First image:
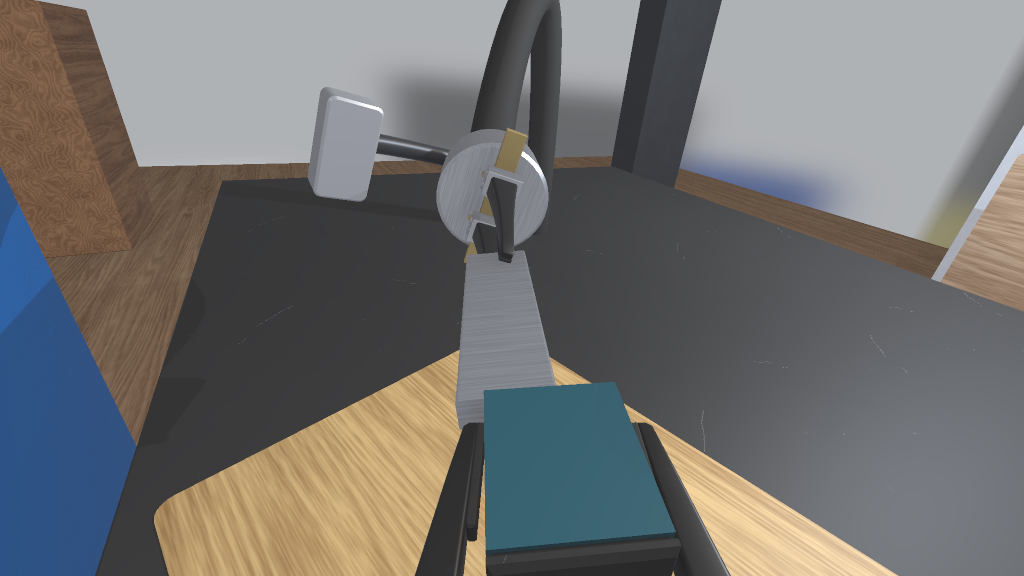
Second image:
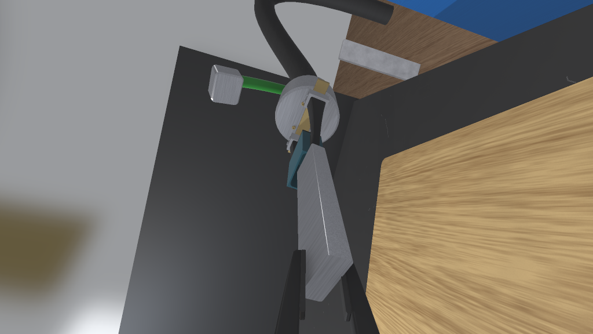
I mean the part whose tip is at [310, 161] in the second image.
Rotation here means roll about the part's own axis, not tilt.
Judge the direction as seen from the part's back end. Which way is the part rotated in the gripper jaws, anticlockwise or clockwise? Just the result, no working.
clockwise
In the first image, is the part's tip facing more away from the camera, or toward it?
toward
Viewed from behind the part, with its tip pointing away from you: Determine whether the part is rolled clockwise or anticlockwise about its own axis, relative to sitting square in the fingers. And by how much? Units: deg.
clockwise, 23 degrees
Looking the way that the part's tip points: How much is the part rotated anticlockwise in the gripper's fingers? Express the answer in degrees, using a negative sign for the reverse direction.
-23
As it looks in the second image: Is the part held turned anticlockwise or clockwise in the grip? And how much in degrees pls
clockwise, 23 degrees
